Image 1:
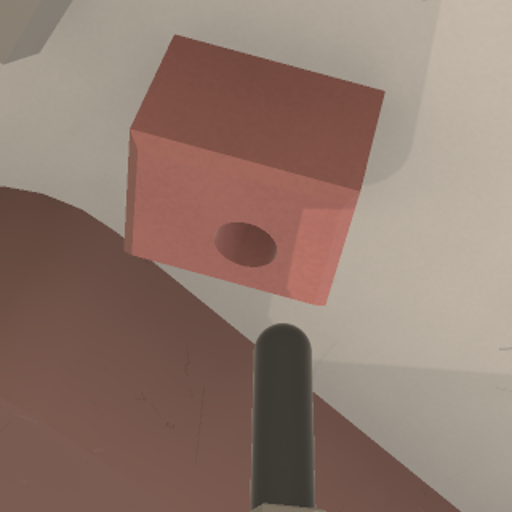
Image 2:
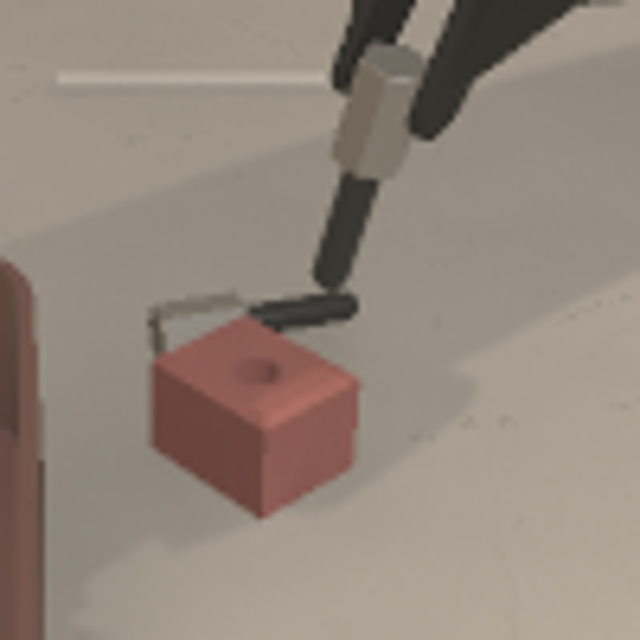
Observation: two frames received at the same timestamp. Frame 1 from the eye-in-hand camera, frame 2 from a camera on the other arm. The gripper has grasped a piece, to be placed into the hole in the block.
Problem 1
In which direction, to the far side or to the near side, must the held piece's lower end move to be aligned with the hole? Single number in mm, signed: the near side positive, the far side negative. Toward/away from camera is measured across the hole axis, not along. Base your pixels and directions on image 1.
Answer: -8
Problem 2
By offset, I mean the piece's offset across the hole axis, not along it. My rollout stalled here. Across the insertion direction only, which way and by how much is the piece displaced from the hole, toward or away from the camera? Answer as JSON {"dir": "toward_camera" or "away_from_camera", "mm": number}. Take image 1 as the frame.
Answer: {"dir": "toward_camera", "mm": 8}
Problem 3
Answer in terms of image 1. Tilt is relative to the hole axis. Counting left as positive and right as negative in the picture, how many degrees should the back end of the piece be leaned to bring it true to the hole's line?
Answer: 12°
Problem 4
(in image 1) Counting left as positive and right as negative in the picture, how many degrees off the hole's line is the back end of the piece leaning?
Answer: -12°
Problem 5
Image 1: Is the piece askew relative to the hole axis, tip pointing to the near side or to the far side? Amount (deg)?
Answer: Far side, 4 deg
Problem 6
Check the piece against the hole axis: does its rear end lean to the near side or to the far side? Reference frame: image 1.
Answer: Near side
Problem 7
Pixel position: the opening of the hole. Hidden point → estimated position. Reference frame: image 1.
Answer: (245, 245)
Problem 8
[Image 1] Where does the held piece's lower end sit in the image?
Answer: (282, 329)
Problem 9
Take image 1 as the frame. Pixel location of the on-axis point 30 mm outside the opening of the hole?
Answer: (180, 439)
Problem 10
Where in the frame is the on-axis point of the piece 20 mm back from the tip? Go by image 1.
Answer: (282, 484)
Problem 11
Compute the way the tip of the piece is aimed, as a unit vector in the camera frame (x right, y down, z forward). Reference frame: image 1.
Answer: [0.00, -0.75, 0.66]
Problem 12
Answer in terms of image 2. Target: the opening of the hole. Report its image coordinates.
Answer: (256, 371)
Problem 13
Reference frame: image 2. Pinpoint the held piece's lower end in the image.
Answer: (326, 286)
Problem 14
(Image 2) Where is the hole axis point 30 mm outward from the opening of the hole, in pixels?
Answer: (262, 217)
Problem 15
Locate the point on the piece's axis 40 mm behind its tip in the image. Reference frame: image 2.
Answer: (392, 78)
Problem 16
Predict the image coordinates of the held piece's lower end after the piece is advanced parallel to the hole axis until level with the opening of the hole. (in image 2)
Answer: (320, 373)
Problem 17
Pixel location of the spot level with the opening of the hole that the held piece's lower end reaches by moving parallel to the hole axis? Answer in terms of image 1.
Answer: (313, 220)
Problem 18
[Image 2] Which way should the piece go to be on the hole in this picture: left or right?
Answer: left
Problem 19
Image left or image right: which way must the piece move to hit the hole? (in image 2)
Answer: Image left
